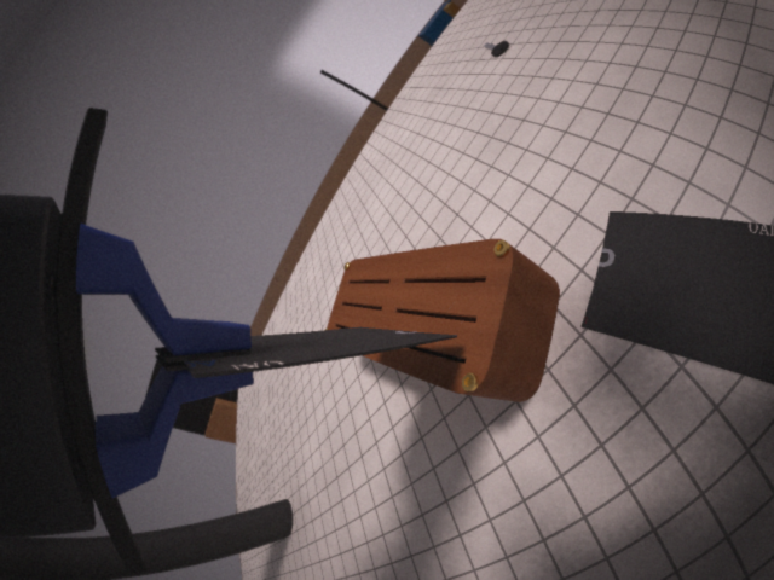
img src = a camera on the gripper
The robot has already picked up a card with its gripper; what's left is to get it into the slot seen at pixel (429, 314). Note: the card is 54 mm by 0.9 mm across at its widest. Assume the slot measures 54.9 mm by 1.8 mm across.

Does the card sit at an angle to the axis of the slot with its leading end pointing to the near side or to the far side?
far side
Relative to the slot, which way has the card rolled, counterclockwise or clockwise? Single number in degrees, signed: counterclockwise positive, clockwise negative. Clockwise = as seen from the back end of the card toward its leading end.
4
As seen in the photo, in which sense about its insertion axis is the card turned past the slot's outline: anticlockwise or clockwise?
anticlockwise
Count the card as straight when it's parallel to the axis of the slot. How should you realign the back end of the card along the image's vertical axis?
Tilt it up
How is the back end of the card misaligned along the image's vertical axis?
Tilted down
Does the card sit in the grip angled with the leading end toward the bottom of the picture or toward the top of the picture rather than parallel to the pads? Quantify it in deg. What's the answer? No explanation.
0 deg
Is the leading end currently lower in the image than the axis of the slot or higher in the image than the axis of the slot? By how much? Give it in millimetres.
lower, 10.7 mm
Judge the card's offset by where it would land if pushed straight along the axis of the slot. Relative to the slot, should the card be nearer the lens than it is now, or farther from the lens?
Farther
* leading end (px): [402, 331]
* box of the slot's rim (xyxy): [395, 308, 474, 321]
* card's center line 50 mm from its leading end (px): [292, 344]
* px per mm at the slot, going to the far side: 1.4
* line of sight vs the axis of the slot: 51 deg
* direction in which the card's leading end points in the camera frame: [0.72, 0.00, 0.69]
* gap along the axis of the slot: 11.8 mm
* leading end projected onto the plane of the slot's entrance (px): [423, 338]
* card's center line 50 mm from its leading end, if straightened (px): [287, 293]
